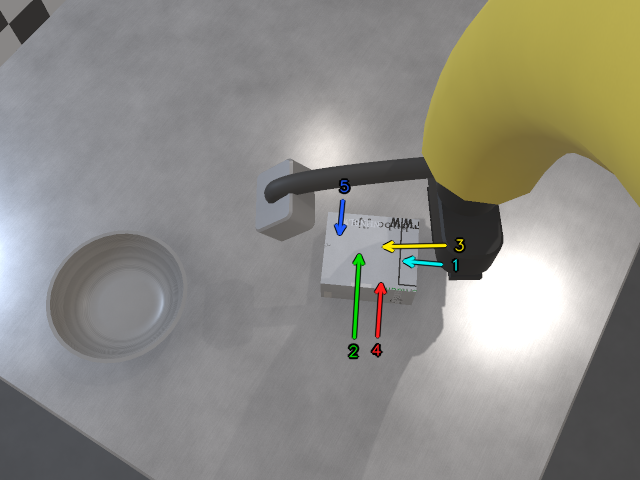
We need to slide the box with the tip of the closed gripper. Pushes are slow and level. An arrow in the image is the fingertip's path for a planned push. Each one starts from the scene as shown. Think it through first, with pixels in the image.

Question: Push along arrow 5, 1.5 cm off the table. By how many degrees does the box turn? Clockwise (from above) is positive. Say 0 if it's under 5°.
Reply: Center of mass: [369, 258]
Path: [342, 200] to [339, 233]
Looking along the push, its line passes 2.6 cm right of the center of mass.
Pushing on the right turns it counterclockwise.
Answer: -17

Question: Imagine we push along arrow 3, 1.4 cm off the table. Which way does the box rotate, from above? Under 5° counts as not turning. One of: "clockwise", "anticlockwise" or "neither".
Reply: Center of mass: [369, 258]
Path: [445, 245] to [384, 246]
Looking along the push, its line passes 1.1 cm right of the center of mass.
Pushing on the right turns it counterclockwise.
Answer: anticlockwise
